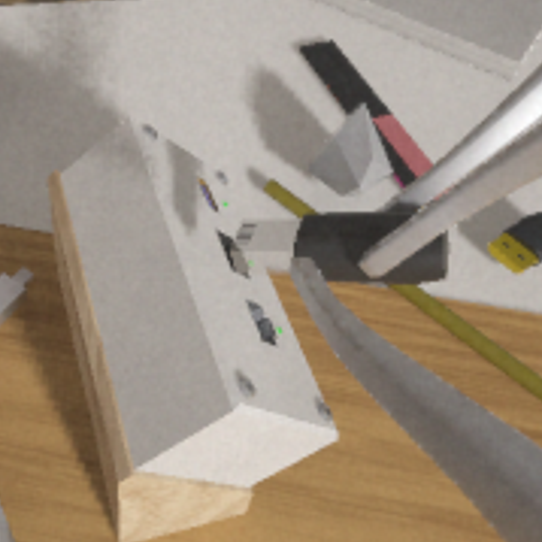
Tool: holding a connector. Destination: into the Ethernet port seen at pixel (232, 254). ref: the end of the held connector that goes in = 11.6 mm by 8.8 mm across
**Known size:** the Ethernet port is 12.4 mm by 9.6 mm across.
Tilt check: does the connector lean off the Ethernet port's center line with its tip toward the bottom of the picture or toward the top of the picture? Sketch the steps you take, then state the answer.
Tip at (238, 245)
30 mm back along its center line: (372, 247)
If it were straight, that would be at (346, 170)
The difference has a component of 78.3 px toward the bottom of the picture
At about 4.73 px/mm, that's 78.3 / 4.73 = 16.6 mm
Its rear end leans asin(16.6 / 30) = 34° that way, so its tip points toward the top of the picture
Answer: Up
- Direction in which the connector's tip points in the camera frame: [-0.89, 0.02, 0.46]
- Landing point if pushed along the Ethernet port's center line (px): (196, 275)
